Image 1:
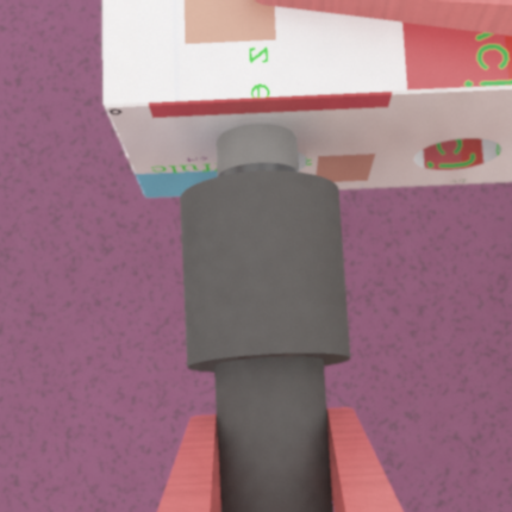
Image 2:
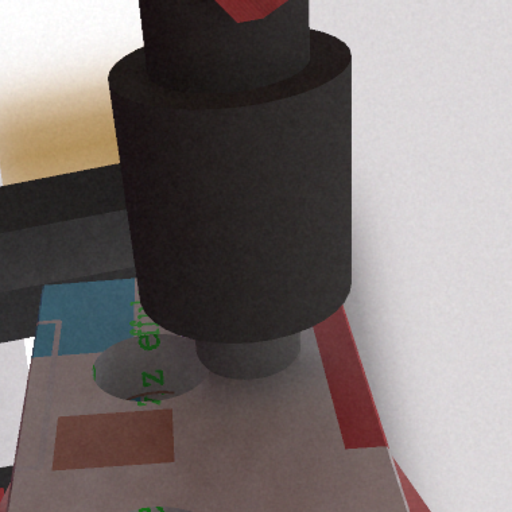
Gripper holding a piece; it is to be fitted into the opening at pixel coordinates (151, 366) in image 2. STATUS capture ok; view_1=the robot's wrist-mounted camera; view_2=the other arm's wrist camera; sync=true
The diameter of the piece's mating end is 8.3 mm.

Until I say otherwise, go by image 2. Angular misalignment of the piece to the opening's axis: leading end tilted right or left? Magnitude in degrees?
Right, 2°

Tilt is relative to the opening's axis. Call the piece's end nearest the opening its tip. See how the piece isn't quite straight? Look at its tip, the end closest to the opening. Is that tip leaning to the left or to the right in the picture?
Right

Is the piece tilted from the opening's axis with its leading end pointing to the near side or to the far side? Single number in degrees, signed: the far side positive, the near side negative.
1

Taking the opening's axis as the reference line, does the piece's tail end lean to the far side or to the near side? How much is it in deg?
Near side, 1°

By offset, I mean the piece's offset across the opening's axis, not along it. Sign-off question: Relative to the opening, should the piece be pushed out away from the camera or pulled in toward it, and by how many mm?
In toward the camera, 0.9 mm
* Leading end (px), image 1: (256, 138)
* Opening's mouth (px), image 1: (264, 163)
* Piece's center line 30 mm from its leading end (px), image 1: (272, 433)
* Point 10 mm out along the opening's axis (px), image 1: (268, 250)
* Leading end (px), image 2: (248, 350)
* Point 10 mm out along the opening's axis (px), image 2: (140, 254)
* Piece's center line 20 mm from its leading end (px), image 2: (231, 109)
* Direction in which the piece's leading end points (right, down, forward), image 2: [0.11, 0.81, 0.58]
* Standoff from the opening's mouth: 0.3 mm
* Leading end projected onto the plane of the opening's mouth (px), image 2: (248, 353)
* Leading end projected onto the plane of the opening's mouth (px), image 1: (256, 136)

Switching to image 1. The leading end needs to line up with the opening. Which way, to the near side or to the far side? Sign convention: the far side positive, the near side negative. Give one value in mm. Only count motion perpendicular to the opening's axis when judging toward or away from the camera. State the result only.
7.8

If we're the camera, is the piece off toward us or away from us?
toward us
